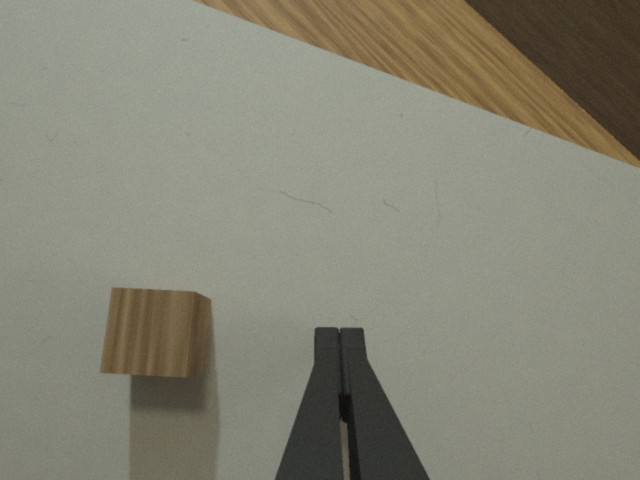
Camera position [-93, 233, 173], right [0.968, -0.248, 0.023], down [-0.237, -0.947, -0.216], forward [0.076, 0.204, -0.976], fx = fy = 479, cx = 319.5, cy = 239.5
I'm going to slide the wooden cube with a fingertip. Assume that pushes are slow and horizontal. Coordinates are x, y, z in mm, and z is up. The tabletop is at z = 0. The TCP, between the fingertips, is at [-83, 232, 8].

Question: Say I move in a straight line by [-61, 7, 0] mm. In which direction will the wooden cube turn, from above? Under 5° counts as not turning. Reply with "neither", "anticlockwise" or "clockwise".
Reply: clockwise

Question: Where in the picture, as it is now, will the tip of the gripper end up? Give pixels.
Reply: [154, 365]

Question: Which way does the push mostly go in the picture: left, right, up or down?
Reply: left

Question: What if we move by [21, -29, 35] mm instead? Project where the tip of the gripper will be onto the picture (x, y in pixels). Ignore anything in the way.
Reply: [452, 429]

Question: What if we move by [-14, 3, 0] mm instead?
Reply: [296, 341]
